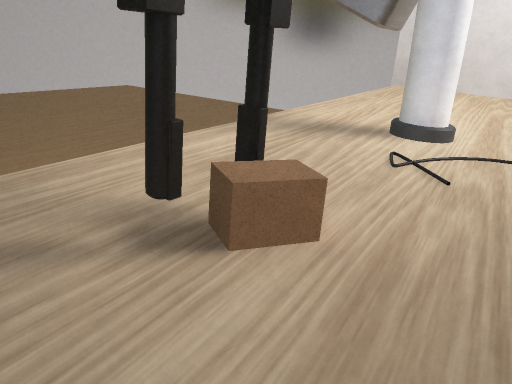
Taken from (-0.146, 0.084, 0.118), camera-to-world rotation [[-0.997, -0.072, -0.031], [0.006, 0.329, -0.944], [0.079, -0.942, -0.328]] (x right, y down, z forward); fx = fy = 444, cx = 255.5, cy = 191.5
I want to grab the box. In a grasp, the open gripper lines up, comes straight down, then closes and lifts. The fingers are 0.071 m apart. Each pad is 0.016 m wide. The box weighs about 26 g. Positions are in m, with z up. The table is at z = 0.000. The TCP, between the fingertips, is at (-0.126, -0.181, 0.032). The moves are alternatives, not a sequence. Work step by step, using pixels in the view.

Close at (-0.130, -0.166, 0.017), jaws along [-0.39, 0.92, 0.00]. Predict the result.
Open fingertips: (198, 191) and (235, 235)
Their height above the table: 0.017 m
Way in: clear.
The fingers overlap it by 0.025 m from their tips.
Width at the pads: 0.041 m
Once gripped, the pads press on it head-on.
Weight: about 26 g
Center of mass: (265, 201), 0.029 m horizontally from the middle of where it's gripped
The pads can hold that.
Answer: It's held firmly, and lifts cleanly.

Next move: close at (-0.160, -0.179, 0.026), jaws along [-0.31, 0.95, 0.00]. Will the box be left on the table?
Open fingertips: (248, 176) and (287, 215)
Their height above the table: 0.026 m
Way in: clear.
The fingers overlap it by 0.016 m from their tips.
Width at the pads: 0.042 m
Once gripped, the pads press on it head-on.
Weight: about 26 g
Center of mass: (265, 201), 0.000 m horizontally from the middle of where it's gripped
The pads can hold that.
Answer: No

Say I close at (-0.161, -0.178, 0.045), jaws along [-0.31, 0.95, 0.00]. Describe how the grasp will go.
Open fingertips: (250, 150) and (291, 183)
Their height above the table: 0.045 m
Way in: clear.
Between the pads: nothing. They close 0.003 m short of it.
Answer: The fingers miss it, and close on air.
